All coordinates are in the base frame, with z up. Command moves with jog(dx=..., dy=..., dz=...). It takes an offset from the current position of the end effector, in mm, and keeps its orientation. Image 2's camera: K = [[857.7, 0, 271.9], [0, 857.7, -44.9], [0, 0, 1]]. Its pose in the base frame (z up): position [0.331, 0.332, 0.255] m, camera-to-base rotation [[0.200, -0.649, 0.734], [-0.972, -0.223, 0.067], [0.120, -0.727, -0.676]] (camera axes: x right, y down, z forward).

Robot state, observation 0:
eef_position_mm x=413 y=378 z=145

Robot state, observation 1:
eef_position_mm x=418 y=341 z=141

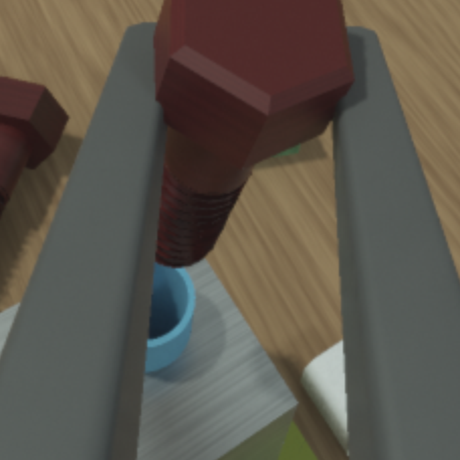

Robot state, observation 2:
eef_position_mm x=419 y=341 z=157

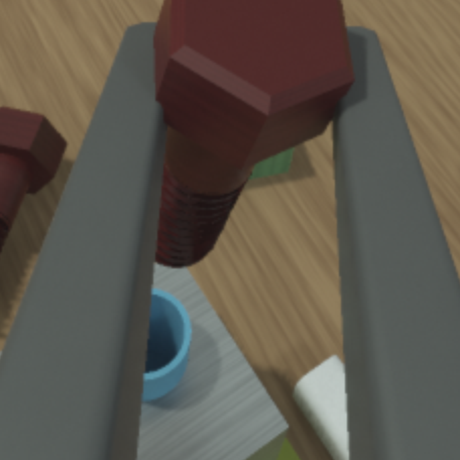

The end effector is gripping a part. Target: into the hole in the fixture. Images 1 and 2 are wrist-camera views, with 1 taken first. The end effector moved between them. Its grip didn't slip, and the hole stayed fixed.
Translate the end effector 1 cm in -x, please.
jog(dx=-10, dy=0, dz=0)
